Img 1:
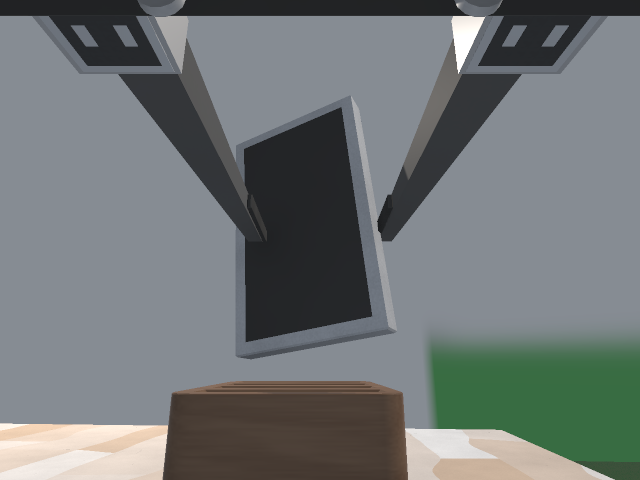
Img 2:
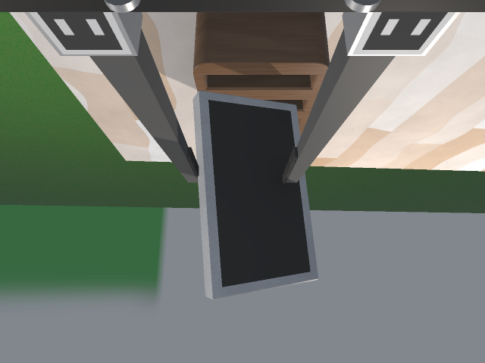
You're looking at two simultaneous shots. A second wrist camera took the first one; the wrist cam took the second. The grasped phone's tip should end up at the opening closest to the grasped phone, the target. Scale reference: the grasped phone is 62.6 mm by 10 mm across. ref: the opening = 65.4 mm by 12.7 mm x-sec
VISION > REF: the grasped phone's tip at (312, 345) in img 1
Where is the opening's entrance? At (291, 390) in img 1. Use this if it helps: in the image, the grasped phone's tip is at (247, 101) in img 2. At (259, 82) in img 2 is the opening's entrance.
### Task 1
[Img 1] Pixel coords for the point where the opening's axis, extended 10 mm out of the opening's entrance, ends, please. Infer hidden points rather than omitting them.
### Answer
(292, 362)
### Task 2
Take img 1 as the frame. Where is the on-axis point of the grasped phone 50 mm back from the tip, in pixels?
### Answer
(302, 226)
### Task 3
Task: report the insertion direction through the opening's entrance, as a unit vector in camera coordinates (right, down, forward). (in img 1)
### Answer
[0.00, 0.95, -0.30]
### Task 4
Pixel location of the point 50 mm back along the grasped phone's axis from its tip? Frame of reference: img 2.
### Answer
(255, 185)
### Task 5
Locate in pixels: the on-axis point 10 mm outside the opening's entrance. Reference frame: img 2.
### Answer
(260, 96)
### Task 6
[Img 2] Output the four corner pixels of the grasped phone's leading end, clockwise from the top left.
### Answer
(199, 90), (294, 104), (286, 110), (194, 97)
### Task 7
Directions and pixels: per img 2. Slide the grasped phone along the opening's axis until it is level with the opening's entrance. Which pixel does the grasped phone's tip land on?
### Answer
(247, 78)
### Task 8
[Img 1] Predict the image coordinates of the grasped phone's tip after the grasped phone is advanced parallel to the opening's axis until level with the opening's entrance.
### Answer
(311, 391)
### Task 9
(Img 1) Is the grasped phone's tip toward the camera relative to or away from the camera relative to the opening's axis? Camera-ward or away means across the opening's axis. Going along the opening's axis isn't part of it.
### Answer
toward
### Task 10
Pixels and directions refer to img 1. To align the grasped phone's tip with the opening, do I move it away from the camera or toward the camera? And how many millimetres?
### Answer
away, 4.6 mm
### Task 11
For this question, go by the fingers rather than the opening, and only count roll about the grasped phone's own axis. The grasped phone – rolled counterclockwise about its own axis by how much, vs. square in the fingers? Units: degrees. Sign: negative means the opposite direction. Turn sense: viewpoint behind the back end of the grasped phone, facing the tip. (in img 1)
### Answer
-27
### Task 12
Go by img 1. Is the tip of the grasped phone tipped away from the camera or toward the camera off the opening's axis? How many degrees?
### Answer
toward, 8°
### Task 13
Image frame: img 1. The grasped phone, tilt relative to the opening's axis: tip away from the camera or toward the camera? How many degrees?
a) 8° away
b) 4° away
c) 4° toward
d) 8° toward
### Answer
d
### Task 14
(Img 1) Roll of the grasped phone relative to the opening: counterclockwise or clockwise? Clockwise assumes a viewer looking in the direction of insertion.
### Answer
clockwise
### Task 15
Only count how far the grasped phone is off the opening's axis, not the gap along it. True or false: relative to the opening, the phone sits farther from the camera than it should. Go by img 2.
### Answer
False
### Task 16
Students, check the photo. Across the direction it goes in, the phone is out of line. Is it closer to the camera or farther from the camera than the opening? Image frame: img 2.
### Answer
Closer
